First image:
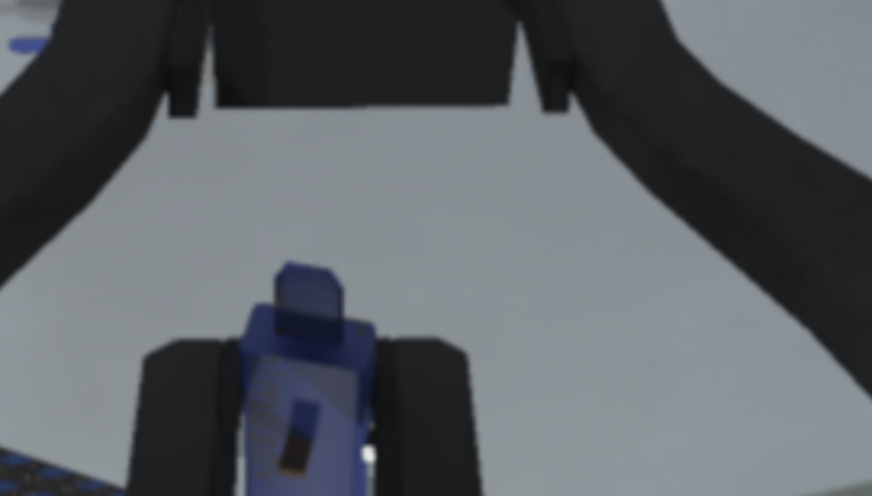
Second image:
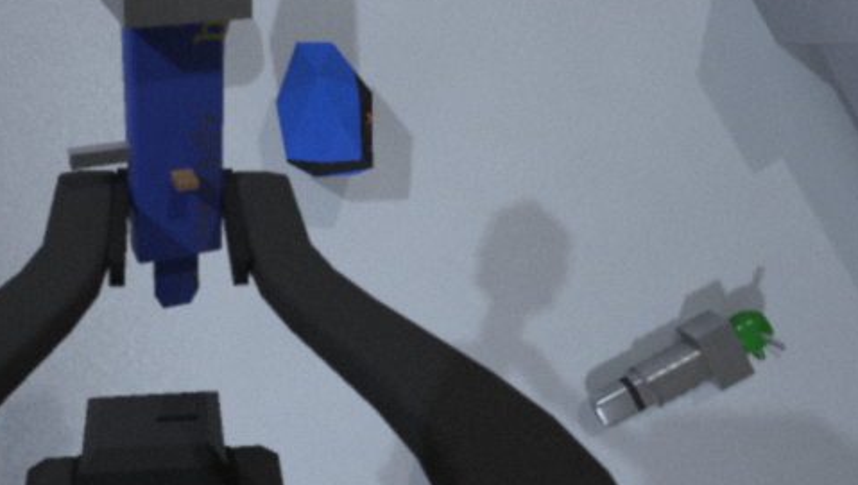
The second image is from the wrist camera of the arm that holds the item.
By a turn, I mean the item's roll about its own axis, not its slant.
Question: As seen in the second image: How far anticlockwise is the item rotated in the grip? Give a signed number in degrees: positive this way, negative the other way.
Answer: +14.1
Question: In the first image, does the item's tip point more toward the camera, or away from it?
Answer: toward
